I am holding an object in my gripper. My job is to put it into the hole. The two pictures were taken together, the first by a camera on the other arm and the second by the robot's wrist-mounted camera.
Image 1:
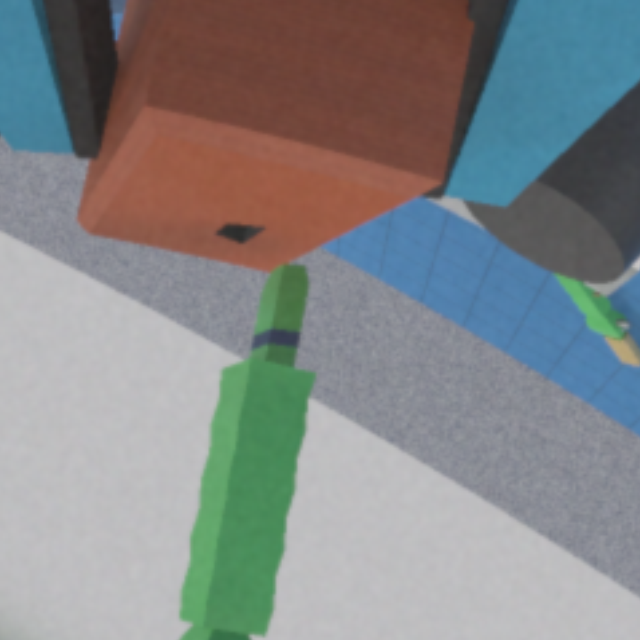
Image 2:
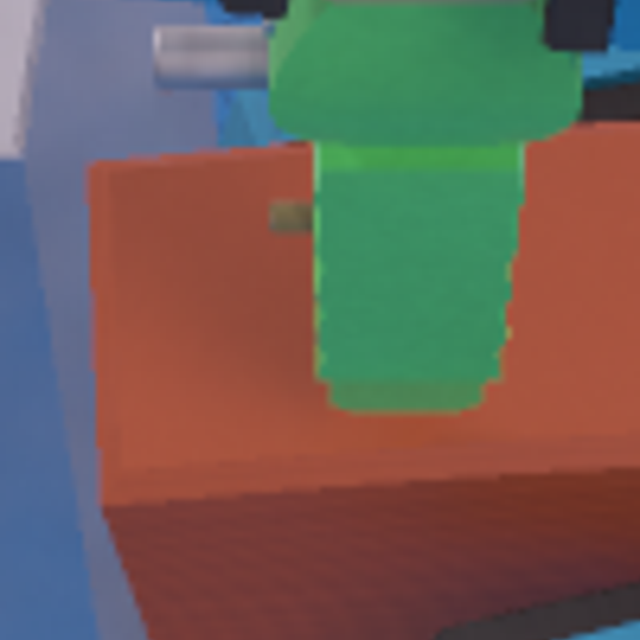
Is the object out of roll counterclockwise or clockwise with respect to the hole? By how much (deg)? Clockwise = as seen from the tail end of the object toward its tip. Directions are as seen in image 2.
Clockwise, 3°

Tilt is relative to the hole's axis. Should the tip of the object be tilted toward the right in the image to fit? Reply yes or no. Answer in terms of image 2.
yes

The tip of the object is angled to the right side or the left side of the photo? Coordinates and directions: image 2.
It is angled to the left side.

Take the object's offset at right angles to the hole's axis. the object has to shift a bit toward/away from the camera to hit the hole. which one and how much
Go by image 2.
away, 4.3 mm
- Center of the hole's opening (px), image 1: (237, 232)
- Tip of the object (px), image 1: (286, 268)
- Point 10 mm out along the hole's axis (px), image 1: (211, 358)
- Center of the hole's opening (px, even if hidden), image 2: (403, 330)
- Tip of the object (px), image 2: (405, 398)
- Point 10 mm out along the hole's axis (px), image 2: (395, 239)
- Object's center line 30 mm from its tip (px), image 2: (421, 88)
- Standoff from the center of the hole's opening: 1.9 mm
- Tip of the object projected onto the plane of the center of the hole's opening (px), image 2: (406, 413)
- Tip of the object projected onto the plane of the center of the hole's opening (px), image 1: (291, 245)

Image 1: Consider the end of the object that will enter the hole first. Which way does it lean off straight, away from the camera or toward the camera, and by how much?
Away from the camera, 3°

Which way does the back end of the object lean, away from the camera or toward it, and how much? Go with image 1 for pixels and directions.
Toward the camera, 3 degrees.
